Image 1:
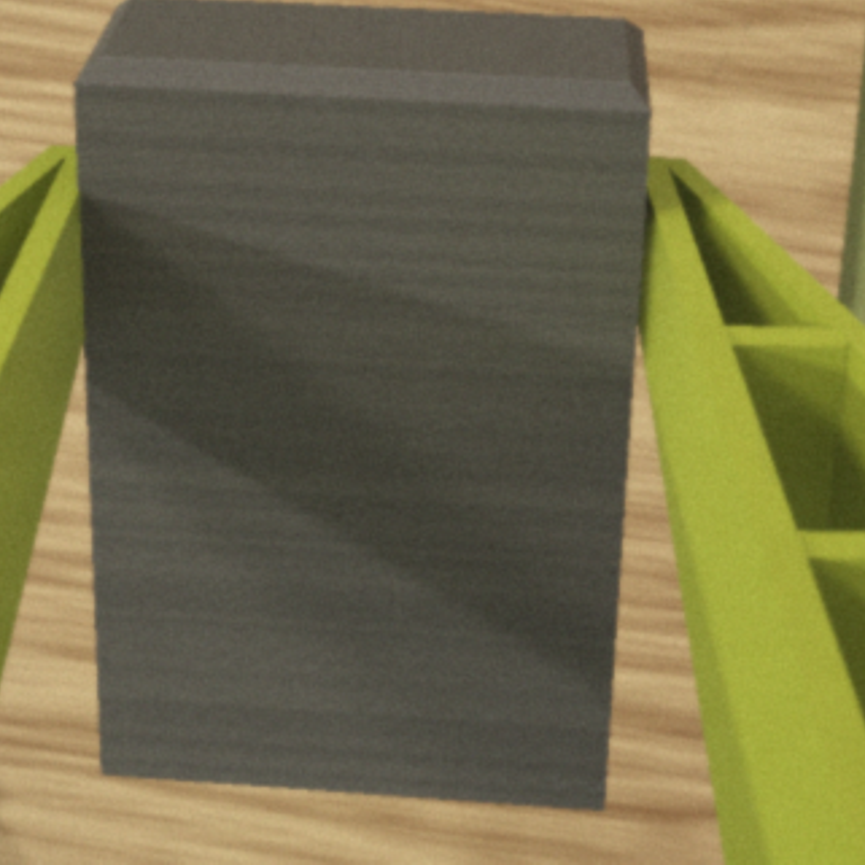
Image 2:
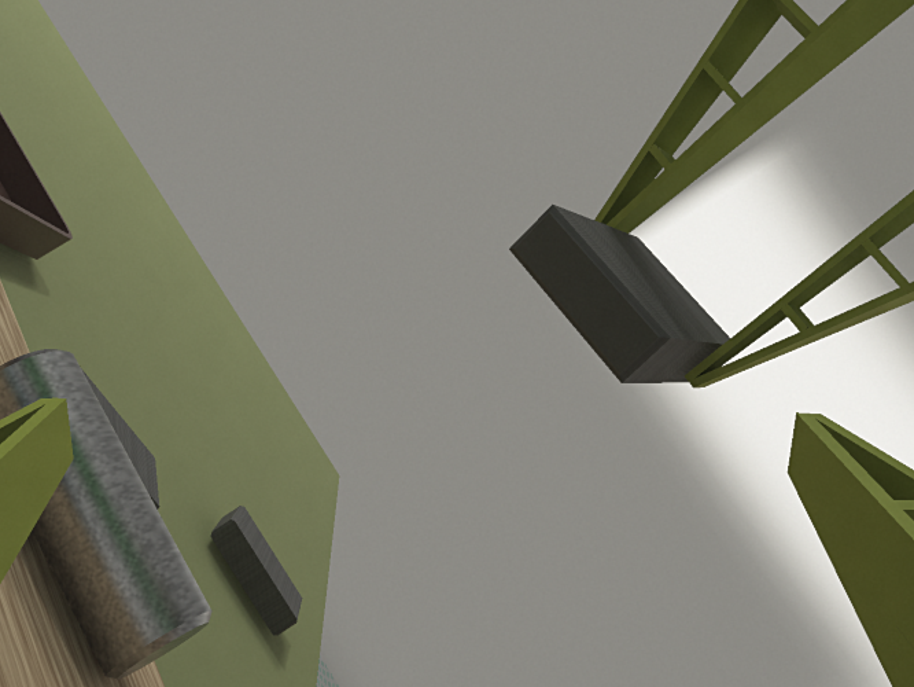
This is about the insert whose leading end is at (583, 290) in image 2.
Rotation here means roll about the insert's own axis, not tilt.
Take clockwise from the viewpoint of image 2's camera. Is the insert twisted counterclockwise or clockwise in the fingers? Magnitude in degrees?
Counterclockwise, 4.0°

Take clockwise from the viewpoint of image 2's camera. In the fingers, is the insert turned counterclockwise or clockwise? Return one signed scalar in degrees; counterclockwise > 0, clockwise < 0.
4.0

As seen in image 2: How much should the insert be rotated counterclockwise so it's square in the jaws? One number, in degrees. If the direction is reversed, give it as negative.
-4.0

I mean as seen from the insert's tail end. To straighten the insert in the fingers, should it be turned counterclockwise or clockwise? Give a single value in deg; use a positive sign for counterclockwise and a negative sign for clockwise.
4.0
